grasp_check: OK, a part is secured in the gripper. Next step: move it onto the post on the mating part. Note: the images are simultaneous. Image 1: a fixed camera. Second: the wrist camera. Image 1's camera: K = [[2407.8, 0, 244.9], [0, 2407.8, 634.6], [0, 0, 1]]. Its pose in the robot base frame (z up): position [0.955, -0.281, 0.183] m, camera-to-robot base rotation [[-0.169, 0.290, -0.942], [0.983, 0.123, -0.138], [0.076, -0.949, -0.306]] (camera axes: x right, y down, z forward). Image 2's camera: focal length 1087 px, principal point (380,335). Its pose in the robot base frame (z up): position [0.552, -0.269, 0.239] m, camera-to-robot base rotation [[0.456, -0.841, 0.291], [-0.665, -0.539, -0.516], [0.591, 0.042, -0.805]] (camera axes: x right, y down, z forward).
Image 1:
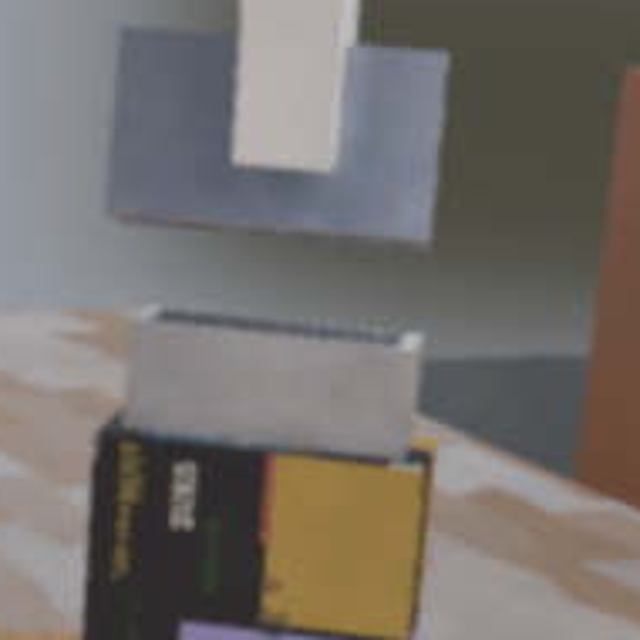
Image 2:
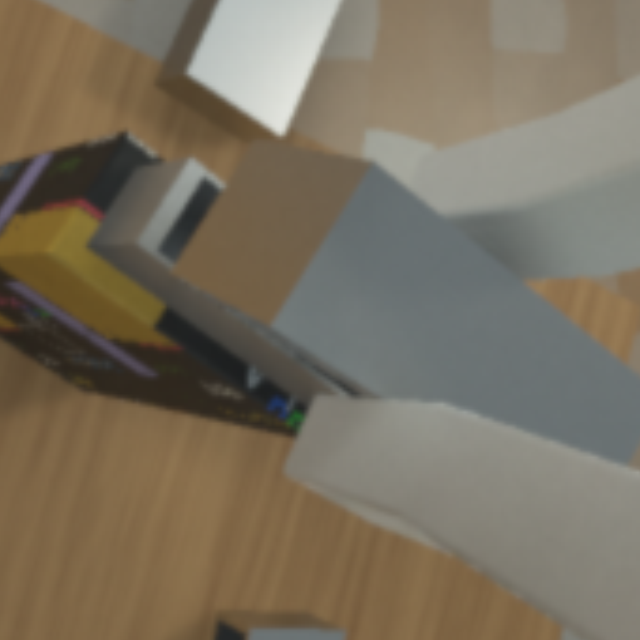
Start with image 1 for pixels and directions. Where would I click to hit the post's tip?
(277,327)

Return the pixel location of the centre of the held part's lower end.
(269,232)

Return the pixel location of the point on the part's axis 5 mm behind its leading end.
(273,199)

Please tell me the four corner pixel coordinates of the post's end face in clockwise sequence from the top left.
(129,319), (147,305), (423,335), (414,350)

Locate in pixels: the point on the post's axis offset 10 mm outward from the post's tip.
(282,262)

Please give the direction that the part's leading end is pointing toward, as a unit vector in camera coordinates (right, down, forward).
[-0.09, 0.99, 0.10]

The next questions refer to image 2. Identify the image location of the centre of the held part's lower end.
(363,310)

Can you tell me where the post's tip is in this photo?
(289,298)

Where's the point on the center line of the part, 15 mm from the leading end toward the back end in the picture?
(427,338)

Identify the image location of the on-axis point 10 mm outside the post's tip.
(331,299)

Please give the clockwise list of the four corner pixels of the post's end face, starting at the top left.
(191,156), (417,344), (376,422), (136,243)

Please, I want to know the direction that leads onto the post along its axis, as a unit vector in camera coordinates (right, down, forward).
[-0.59, -0.04, 0.81]

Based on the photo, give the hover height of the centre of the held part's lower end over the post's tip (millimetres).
14.3

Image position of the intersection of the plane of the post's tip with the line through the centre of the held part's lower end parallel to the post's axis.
(301,308)

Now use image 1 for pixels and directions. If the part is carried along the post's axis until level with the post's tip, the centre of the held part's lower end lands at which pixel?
(262,325)

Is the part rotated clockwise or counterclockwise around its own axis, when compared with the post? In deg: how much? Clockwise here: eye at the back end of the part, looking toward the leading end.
4 deg counterclockwise

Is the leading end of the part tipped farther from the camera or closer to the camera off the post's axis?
Closer

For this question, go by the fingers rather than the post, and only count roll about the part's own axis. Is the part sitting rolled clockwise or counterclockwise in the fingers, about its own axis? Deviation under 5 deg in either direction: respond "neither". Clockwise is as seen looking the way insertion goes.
neither

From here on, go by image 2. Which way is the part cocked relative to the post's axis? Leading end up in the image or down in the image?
Up

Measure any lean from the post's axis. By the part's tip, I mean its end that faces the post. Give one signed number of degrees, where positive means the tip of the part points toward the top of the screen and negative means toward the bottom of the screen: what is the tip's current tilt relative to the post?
11
